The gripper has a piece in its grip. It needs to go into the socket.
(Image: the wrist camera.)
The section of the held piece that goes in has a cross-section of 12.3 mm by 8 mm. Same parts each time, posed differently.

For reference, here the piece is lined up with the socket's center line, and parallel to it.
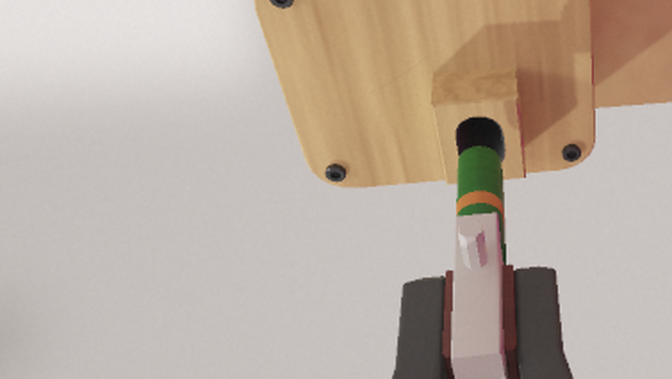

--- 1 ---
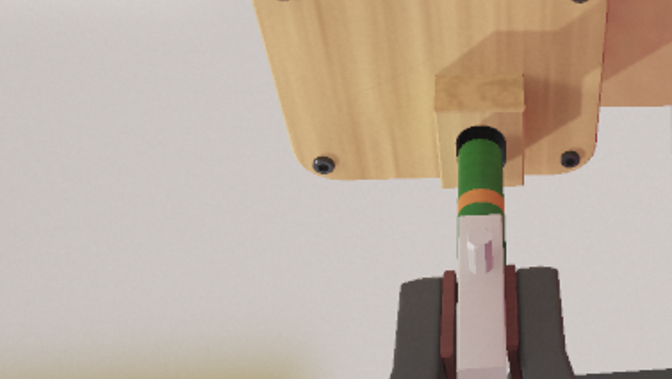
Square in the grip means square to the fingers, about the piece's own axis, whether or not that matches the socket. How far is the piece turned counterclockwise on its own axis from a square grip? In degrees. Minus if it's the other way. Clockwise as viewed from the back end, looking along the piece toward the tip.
-5

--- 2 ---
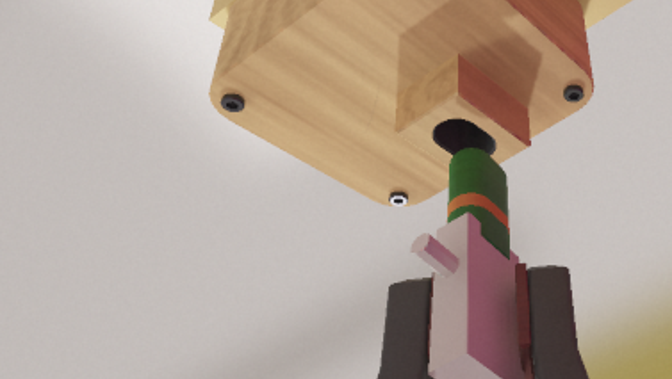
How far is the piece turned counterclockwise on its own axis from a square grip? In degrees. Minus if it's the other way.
31

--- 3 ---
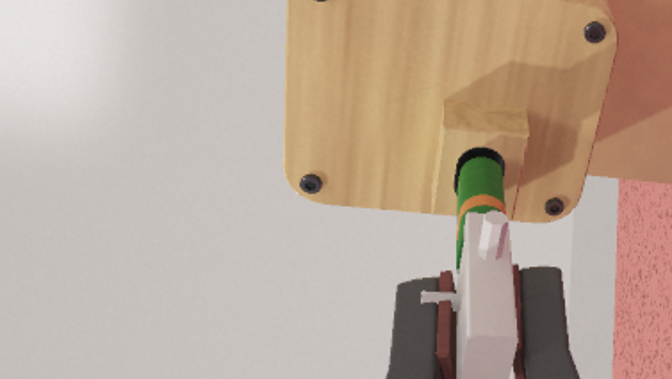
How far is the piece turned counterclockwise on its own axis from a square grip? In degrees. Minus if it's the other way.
-15

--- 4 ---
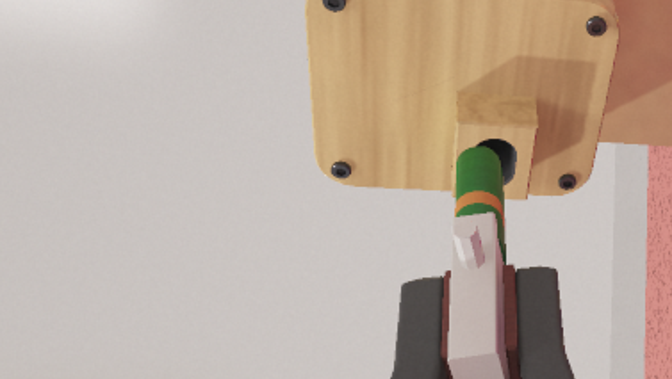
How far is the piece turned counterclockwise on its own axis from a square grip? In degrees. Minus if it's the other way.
3

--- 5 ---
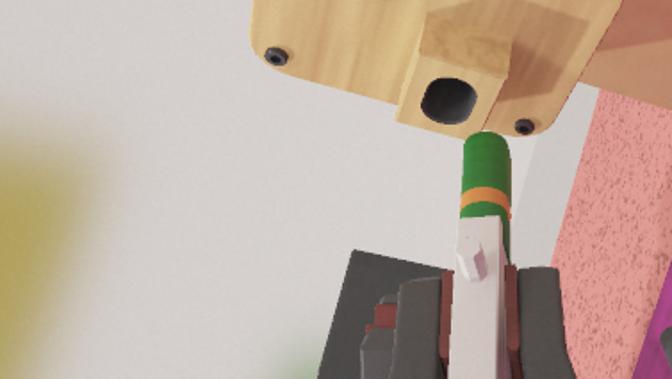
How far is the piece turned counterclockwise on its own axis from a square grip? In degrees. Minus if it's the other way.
3

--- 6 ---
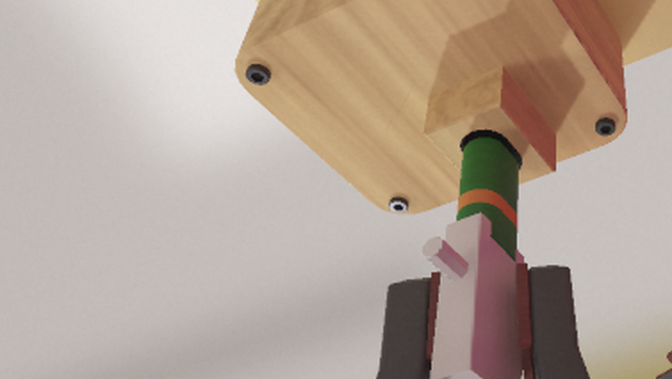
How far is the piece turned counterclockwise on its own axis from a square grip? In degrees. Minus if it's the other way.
26

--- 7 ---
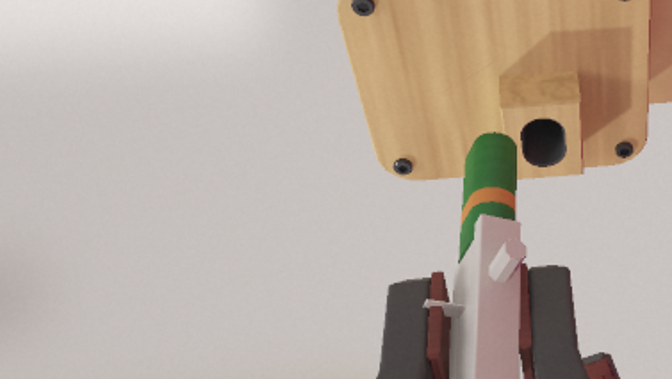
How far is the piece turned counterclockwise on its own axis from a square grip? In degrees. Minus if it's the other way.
-25
